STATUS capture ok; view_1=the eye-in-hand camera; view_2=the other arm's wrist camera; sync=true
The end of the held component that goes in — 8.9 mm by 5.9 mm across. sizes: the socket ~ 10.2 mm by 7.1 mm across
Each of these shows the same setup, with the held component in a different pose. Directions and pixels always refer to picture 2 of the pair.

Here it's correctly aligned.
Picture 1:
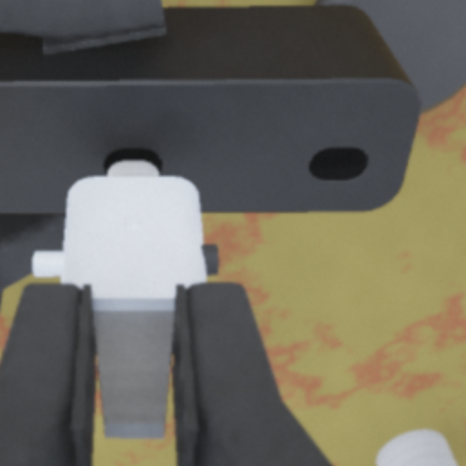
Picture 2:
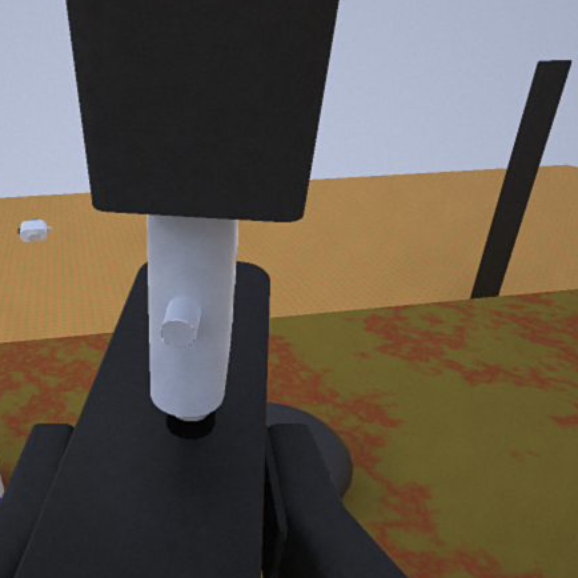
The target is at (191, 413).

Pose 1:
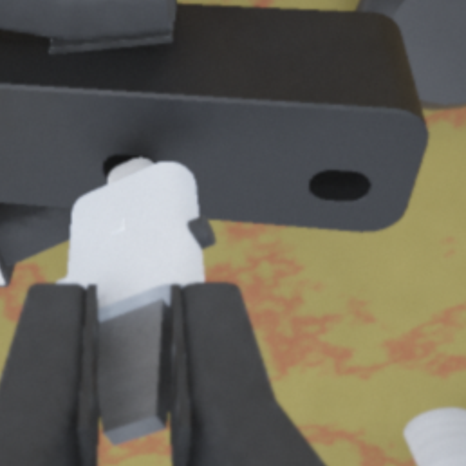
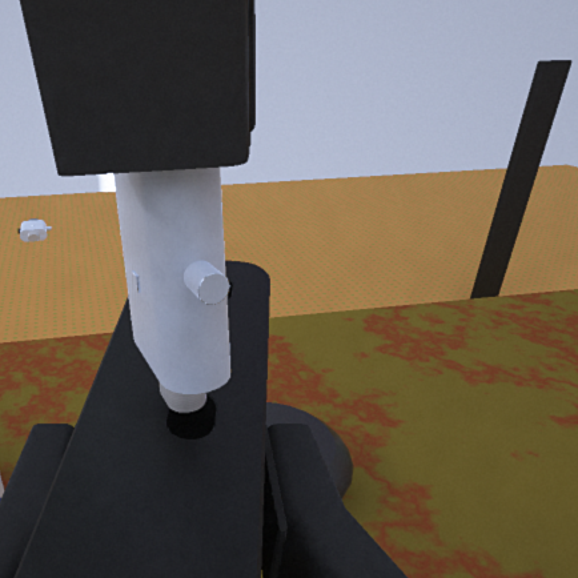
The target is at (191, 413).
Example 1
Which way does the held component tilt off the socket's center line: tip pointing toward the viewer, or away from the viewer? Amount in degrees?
8 degrees toward
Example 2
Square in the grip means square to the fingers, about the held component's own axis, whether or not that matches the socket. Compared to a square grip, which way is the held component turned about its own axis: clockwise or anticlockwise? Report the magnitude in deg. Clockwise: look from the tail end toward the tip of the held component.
28 degrees anticlockwise
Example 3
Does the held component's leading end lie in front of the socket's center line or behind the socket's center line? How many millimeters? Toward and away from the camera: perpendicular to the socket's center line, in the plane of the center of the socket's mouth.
1.0 mm behind
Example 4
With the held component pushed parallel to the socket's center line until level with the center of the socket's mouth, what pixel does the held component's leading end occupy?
(182, 408)
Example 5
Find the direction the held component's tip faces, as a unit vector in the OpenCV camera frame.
[0.09, 0.86, 0.51]

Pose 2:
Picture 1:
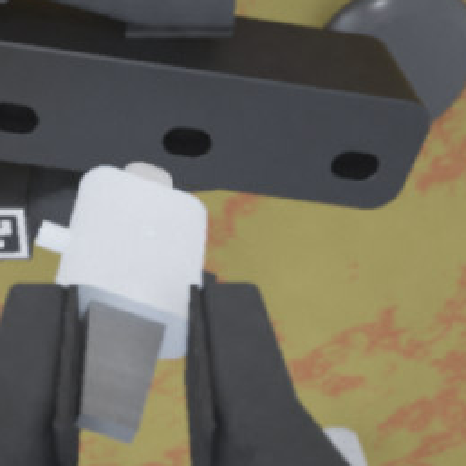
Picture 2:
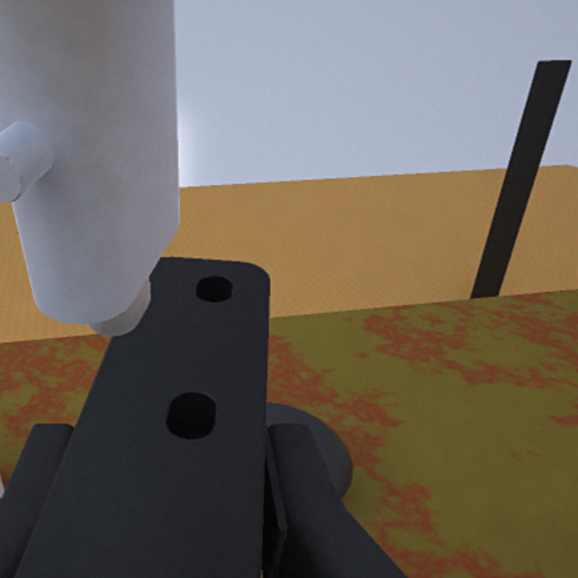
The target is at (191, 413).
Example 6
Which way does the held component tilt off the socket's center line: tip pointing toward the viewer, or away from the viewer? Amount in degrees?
6 degrees away
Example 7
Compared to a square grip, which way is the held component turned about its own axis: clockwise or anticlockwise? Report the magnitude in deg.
20 degrees clockwise
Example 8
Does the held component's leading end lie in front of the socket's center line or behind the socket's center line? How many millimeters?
8.7 mm in front
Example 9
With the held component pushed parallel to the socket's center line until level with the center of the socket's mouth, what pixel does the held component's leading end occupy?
(130, 459)
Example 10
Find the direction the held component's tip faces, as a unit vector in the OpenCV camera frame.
[0.03, 0.70, 0.71]

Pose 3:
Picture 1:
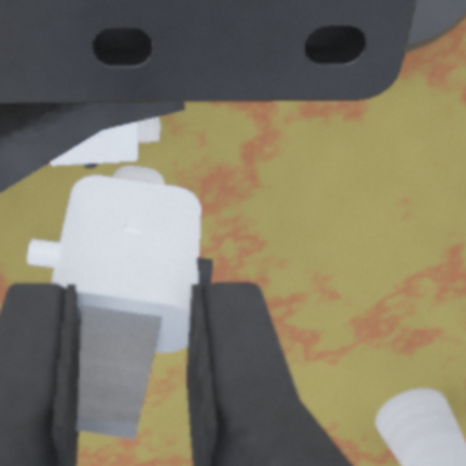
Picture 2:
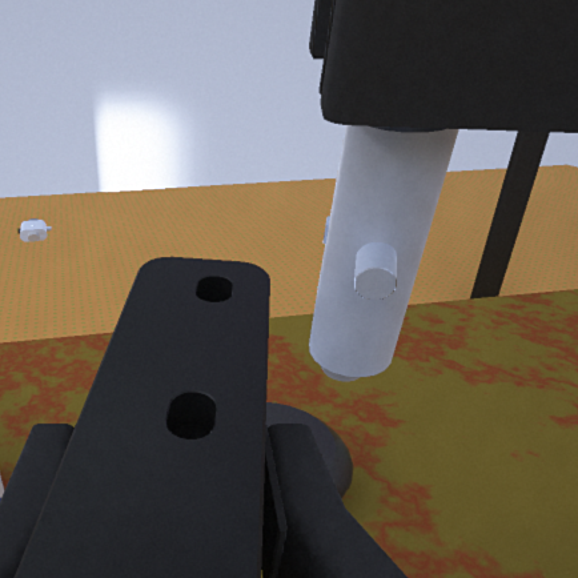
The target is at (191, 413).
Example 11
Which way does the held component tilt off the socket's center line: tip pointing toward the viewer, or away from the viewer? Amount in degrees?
5 degrees away
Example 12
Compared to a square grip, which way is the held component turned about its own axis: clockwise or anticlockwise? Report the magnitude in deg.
7 degrees clockwise
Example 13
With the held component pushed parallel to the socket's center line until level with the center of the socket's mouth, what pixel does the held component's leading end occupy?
(329, 416)
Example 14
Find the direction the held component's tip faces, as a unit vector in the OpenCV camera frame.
[0.06, 0.73, 0.68]

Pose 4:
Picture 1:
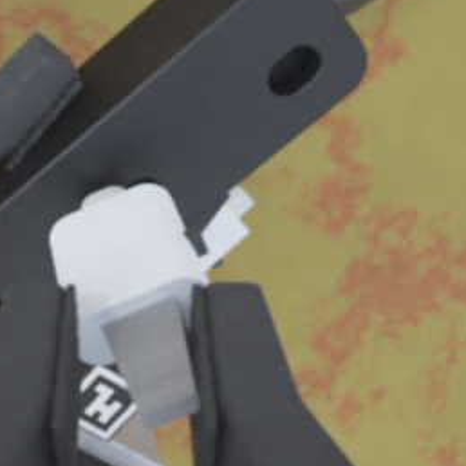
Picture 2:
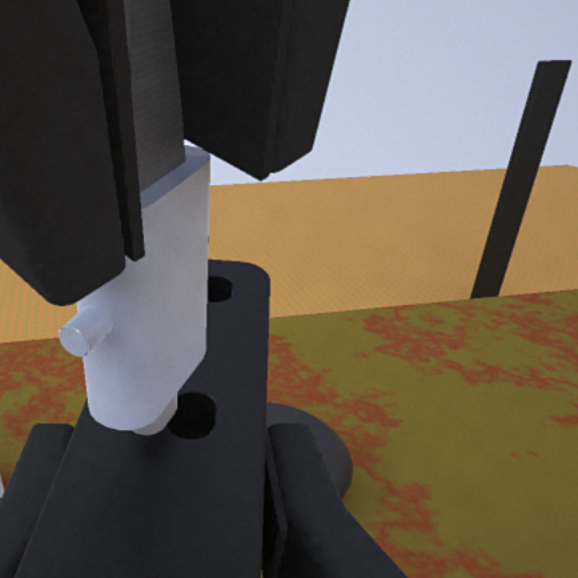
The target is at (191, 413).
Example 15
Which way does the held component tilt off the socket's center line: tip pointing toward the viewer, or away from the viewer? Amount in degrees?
0 degrees
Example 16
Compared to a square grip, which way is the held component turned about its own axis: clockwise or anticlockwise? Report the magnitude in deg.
21 degrees anticlockwise
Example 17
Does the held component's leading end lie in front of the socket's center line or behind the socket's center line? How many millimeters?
3.0 mm in front
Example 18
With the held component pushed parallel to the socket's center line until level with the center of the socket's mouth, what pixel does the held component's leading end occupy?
(152, 428)
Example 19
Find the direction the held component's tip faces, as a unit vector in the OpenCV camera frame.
[0.01, 0.78, 0.63]
